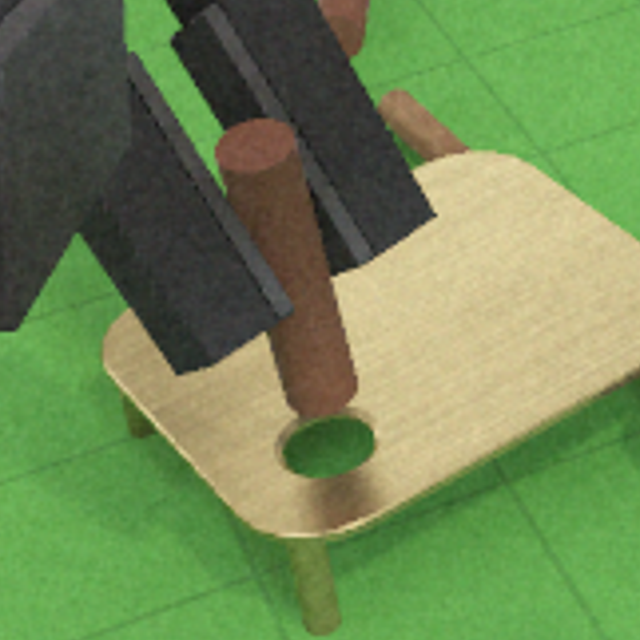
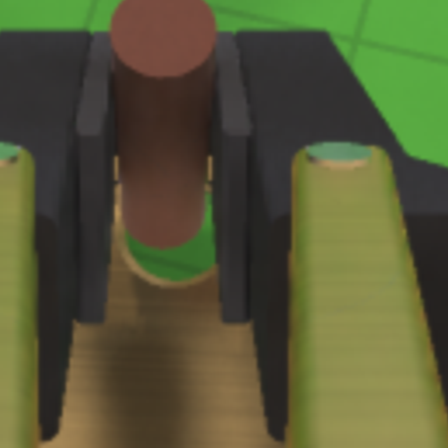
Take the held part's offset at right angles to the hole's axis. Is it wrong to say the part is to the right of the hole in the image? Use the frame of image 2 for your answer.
Yes
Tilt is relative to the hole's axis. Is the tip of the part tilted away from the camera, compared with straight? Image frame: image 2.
No
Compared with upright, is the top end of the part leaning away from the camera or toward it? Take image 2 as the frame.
away
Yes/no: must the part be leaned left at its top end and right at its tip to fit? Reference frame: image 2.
yes
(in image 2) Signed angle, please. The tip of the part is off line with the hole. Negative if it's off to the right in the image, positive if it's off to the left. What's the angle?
7°
